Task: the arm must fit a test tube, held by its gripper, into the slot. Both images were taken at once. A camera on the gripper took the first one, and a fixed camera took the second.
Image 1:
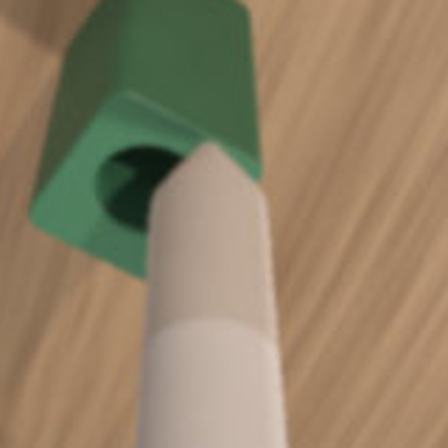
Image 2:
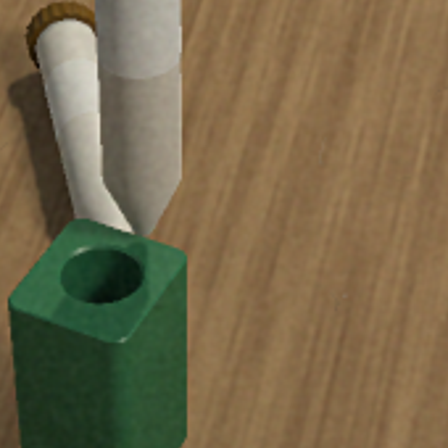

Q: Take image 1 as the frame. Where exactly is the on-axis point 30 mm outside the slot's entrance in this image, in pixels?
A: (139, 299)
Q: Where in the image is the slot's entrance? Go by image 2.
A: (100, 273)
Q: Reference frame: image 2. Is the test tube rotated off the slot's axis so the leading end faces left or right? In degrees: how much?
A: 0°
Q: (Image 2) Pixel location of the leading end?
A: (143, 230)
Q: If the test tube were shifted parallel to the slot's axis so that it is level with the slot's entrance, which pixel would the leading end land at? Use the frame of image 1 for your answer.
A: (208, 143)
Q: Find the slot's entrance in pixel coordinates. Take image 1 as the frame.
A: (147, 191)
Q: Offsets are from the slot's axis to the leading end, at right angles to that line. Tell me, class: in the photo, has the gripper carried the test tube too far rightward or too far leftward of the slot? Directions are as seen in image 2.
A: It has carried it too far rightward.
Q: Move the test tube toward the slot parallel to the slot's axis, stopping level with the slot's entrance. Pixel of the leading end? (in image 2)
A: (143, 240)
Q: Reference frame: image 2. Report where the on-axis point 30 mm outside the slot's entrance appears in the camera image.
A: (96, 177)
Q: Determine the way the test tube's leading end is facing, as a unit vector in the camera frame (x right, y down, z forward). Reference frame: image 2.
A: [0.05, 0.66, 0.75]
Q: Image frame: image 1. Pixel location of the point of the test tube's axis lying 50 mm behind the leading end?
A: (209, 352)
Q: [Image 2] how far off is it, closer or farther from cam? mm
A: farther, 11.8 mm
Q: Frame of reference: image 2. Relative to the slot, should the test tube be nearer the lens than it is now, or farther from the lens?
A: Nearer
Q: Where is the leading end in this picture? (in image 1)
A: (208, 153)
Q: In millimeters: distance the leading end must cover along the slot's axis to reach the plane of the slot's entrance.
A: 3.2 mm
